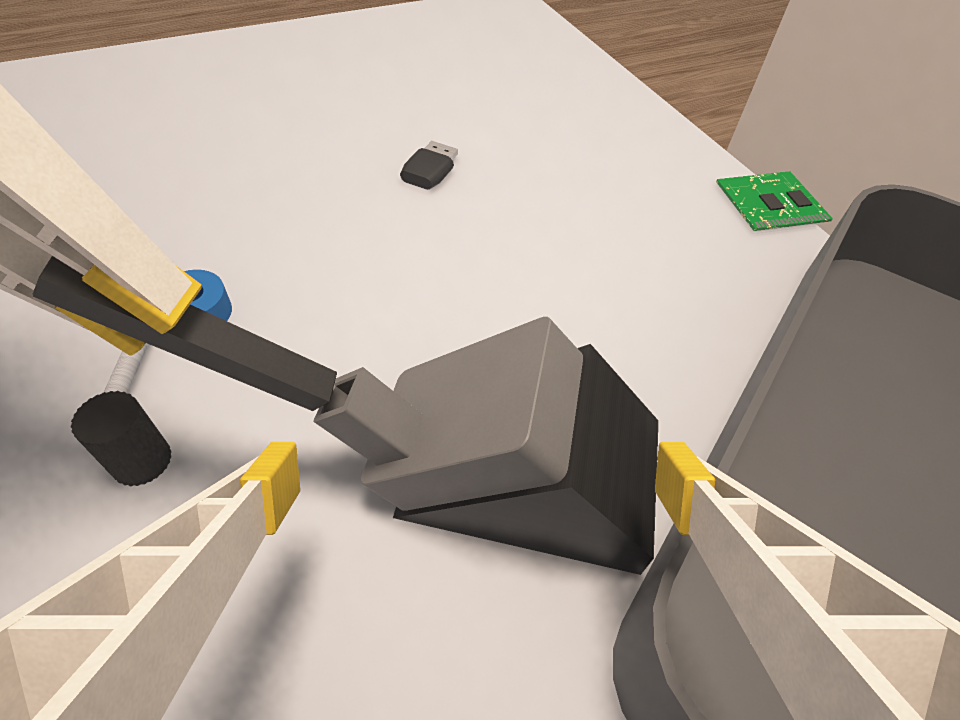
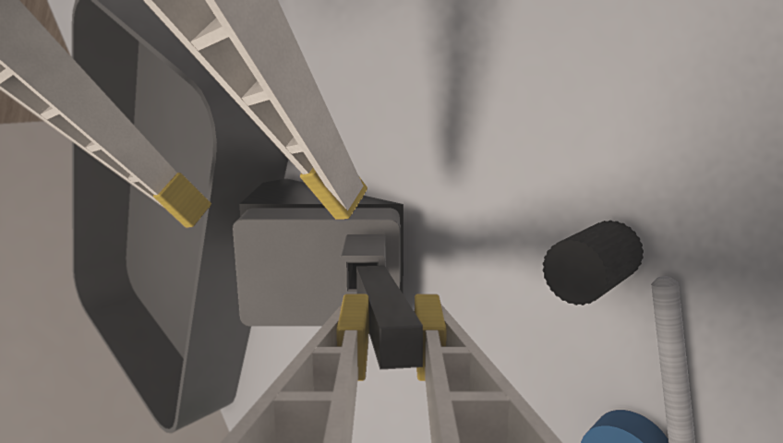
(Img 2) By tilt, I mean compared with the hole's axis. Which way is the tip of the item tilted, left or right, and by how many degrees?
Left, 6.4 degrees
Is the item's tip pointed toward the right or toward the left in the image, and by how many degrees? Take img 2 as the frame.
Toward the left, 6.4°
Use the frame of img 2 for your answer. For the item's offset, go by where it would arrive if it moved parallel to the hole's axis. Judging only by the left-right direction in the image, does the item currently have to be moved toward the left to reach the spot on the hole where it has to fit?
Yes
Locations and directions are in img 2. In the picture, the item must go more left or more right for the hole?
More left
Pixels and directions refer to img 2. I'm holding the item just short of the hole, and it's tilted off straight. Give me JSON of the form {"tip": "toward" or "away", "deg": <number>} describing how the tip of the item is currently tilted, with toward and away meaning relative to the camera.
{"tip": "away", "deg": 10.3}
